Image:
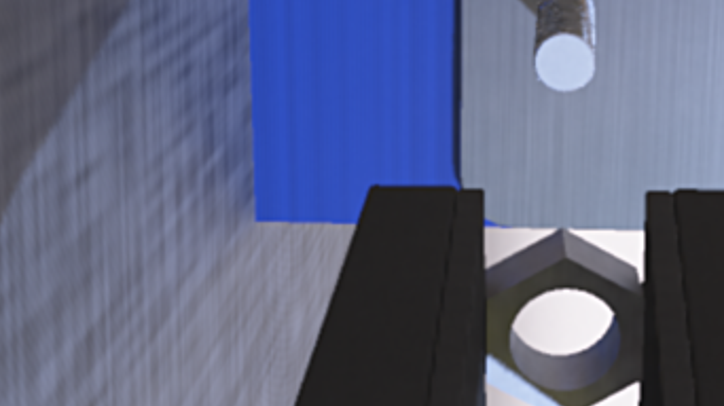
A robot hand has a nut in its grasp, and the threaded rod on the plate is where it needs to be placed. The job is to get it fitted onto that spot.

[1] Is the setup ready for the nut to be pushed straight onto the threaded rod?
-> No. Swing the nut's rear end 3° left, pivoting on its leading end. Then guide it straight on.
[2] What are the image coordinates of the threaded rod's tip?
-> (564, 62)
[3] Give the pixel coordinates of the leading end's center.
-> (561, 306)
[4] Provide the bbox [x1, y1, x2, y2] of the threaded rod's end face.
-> [534, 33, 594, 91]
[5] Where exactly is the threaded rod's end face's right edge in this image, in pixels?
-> (594, 63)
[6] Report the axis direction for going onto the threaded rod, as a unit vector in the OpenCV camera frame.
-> [-0.01, -0.31, 0.95]
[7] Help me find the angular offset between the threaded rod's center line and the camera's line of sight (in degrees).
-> 16°
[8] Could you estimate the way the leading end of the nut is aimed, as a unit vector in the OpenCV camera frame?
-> [-0.07, -0.32, 0.95]
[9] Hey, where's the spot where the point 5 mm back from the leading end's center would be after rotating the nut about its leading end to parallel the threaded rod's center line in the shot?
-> (560, 331)
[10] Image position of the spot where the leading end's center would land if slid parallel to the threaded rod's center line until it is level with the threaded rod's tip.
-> (565, 64)
